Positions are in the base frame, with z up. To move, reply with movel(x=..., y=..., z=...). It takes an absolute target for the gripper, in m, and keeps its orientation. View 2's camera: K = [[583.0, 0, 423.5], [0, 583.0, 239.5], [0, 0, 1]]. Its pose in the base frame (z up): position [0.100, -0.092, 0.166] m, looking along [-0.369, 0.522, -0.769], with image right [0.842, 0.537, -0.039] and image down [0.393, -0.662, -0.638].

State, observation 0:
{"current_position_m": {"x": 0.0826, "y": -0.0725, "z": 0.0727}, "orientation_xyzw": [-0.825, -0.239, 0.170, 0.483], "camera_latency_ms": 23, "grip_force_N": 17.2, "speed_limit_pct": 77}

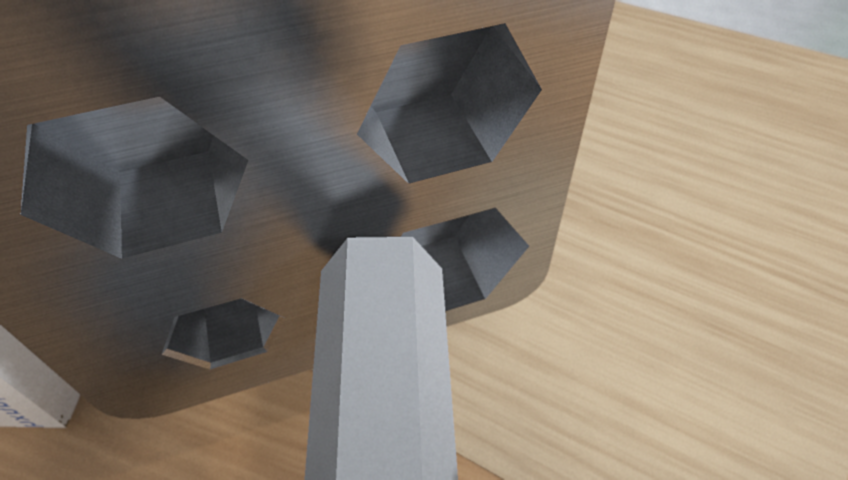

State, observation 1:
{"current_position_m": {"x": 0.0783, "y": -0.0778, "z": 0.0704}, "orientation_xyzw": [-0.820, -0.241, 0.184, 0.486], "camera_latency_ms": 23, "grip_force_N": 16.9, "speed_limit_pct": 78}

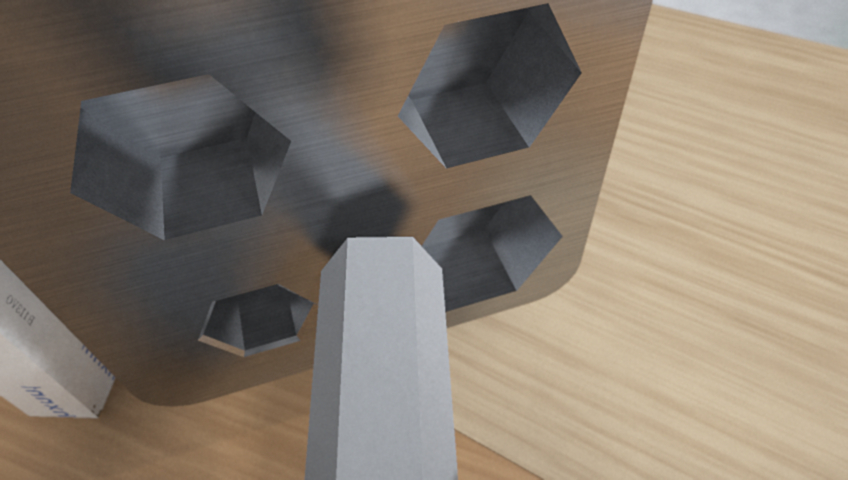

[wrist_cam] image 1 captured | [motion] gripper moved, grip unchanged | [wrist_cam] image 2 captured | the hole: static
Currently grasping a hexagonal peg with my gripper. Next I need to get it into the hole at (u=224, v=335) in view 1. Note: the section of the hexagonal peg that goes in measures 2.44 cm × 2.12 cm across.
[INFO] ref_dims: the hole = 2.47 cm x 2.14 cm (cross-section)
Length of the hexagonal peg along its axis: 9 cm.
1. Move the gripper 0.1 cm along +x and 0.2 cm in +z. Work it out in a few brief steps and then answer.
Now at {"x": 0.0783, "y": -0.0778, "z": 0.0704}
Move by {"x": 0.0010, "y": 0.0000, "z": 0.0020}
x: 0.0783 + 0.0010 = 0.0793
y: -0.0778 + 0.0000 = -0.0778
z: 0.0704 + 0.0020 = 0.0724
So: movel(x=0.0793, y=-0.0778, z=0.0724)
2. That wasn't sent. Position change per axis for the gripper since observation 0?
{"x": -0.0043, "y": -0.0053, "z": -0.0023}
